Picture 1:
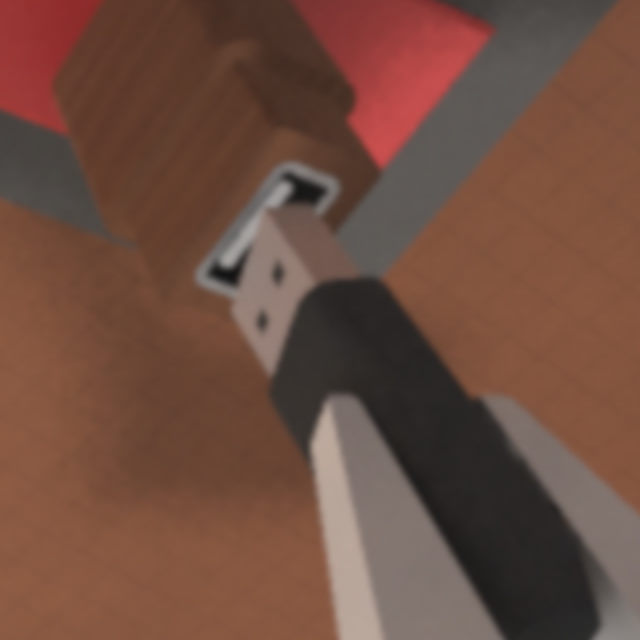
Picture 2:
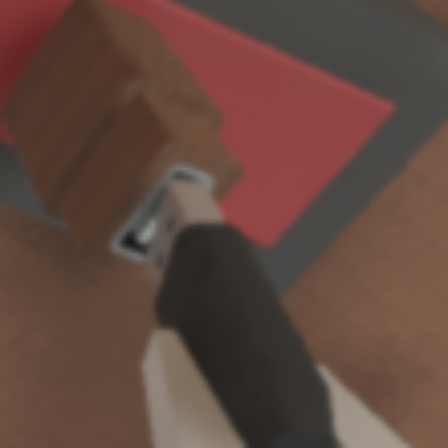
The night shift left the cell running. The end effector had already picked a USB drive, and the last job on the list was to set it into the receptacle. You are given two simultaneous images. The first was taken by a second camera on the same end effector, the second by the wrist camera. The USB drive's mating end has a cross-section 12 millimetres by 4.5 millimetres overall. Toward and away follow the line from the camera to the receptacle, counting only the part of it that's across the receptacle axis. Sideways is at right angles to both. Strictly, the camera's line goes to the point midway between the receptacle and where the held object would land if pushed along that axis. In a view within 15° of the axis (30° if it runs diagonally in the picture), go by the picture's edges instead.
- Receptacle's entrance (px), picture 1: (265, 233)
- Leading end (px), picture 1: (269, 258)
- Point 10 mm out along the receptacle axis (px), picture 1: (299, 294)
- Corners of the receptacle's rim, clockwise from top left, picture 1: (285, 169), (331, 188), (247, 293), (203, 276)
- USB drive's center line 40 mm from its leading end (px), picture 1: (486, 584)
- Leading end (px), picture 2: (173, 221)
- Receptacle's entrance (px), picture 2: (161, 214)
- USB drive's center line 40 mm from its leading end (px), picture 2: (267, 423)
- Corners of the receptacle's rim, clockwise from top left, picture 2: (176, 169), (208, 182), (146, 257), (116, 245)
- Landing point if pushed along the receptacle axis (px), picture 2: (165, 209)
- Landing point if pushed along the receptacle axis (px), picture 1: (259, 240)
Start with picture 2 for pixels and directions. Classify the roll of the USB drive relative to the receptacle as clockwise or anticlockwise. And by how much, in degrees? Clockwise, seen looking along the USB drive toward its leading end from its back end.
Anticlockwise, 23°
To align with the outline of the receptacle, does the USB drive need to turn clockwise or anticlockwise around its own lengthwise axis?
Clockwise
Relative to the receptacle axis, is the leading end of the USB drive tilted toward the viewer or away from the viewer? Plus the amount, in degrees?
Away, 6°
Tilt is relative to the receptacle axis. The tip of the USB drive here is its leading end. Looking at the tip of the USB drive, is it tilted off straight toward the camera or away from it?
Away
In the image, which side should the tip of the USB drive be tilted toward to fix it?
Left
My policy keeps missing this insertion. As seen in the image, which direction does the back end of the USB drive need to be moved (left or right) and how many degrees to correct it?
Right, 3 degrees
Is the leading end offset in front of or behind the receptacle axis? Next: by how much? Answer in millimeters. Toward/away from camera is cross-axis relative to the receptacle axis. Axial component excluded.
In front, 0.4 mm
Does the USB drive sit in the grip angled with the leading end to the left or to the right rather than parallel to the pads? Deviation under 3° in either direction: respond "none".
Right
